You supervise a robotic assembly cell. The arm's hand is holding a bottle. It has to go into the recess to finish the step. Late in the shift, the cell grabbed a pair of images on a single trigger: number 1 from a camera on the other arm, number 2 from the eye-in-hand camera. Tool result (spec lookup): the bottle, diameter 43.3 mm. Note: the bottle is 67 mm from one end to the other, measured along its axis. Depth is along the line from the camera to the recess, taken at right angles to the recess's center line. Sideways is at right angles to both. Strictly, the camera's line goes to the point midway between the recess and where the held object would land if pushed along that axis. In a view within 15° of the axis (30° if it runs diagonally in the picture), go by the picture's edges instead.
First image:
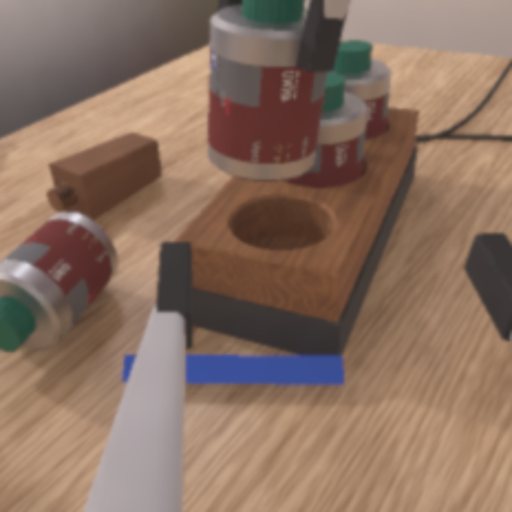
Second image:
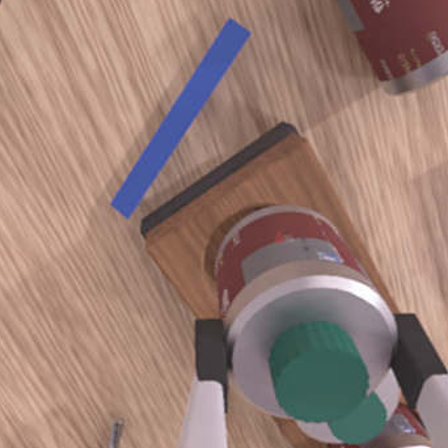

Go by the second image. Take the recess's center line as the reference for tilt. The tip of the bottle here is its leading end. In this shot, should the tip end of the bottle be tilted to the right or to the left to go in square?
It should be tilted to the left.
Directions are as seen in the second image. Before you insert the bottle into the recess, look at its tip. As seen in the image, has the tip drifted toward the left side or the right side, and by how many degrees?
The right side, 6 degrees
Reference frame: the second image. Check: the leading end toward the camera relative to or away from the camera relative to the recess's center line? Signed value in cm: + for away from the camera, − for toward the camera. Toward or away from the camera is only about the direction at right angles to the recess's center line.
-0.88
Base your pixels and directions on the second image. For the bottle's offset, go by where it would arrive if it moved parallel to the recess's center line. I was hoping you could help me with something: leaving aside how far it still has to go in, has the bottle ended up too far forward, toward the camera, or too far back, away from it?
forward
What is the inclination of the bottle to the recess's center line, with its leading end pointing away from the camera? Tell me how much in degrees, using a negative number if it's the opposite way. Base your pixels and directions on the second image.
-2
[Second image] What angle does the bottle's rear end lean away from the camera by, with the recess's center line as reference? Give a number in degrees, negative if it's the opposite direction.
2
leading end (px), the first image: (260, 158)
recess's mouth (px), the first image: (281, 219)
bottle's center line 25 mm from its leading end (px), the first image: (265, 99)
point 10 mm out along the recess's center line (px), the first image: (281, 200)
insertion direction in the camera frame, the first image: [0.08, 0.83, 0.56]
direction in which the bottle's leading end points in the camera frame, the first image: [-0.03, 0.82, 0.57]
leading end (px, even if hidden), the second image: (279, 265)
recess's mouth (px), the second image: (260, 262)
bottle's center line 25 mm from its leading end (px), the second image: (291, 300)
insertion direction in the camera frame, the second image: [-0.06, -0.44, 0.90]
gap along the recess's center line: 3.27 cm
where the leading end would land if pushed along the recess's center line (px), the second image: (261, 237)
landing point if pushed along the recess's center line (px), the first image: (262, 227)
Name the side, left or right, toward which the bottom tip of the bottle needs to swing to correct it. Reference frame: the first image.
right
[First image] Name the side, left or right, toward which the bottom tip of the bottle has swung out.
left
